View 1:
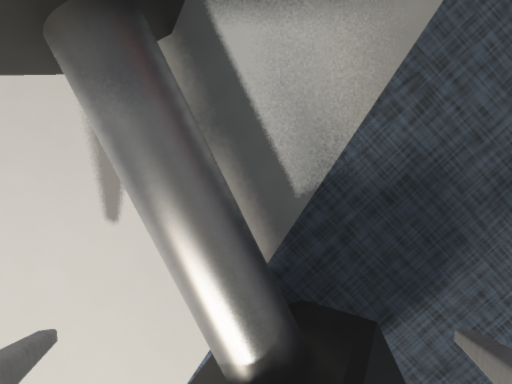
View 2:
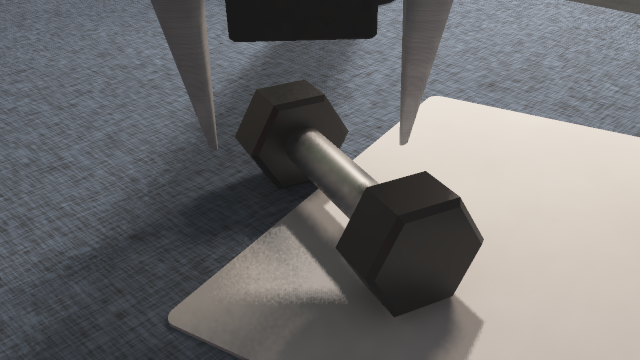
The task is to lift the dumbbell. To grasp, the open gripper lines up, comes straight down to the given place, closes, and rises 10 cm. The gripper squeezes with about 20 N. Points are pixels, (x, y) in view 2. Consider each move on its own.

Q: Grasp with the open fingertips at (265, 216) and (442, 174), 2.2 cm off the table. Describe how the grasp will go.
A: It's held firmly, and lifts cleanly.

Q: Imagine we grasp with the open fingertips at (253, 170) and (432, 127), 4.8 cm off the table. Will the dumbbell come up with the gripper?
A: No

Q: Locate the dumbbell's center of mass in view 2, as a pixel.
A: (343, 181)

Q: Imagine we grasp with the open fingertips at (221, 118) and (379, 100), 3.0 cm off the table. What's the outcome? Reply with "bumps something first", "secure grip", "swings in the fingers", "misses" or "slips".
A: misses

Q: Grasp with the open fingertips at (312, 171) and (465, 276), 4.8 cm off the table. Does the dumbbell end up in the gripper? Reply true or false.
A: false

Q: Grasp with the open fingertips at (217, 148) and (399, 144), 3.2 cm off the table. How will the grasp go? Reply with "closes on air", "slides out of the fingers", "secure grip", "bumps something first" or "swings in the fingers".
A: slides out of the fingers
